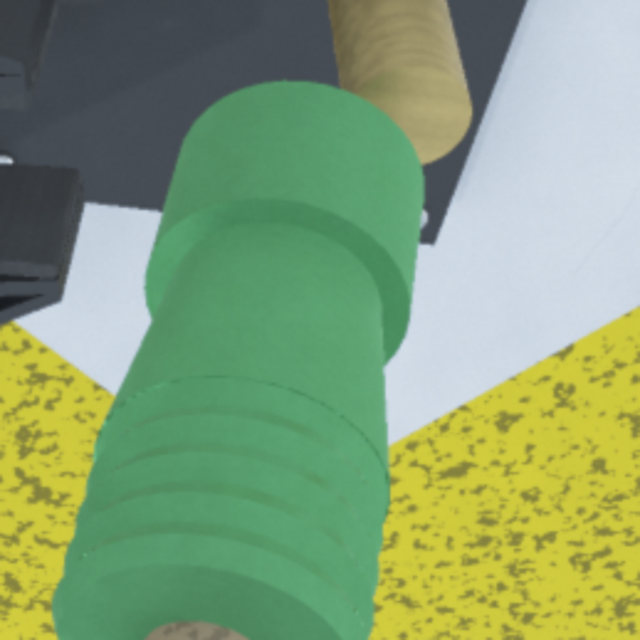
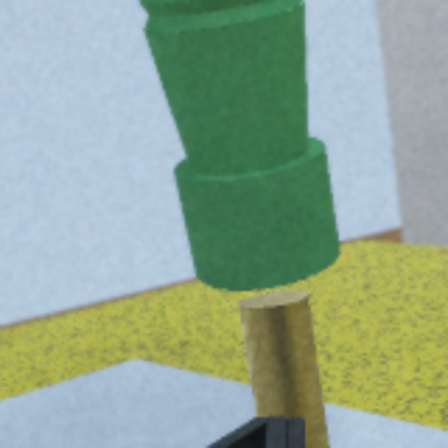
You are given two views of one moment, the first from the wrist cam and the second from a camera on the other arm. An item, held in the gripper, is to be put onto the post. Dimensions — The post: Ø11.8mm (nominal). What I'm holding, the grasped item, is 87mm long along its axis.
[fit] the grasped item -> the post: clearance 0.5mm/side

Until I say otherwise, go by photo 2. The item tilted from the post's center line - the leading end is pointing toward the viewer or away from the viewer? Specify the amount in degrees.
away, 11°
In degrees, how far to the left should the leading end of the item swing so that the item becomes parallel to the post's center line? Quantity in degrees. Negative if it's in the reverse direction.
2
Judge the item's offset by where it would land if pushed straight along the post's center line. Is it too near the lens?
Yes
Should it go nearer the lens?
No
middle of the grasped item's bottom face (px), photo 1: [299, 181]
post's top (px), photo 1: [408, 118]
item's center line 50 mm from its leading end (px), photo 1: [211, 622]
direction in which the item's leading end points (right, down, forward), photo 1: [0.19, -0.68, 0.71]
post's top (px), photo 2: [273, 298]
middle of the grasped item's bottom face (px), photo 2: [268, 261]
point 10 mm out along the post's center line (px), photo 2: [264, 239]
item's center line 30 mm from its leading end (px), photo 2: [233, 65]
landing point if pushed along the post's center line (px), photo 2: [275, 312]
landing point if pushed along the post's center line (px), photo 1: [294, 128]
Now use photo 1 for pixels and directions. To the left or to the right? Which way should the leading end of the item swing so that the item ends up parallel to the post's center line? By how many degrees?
left, 11°
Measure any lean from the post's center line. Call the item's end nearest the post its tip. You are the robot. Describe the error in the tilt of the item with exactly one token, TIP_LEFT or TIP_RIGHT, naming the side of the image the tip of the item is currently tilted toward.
TIP_RIGHT
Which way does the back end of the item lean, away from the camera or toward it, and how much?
Toward the camera, 3 degrees.
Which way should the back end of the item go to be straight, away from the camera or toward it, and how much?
Away from the camera, 3 degrees.
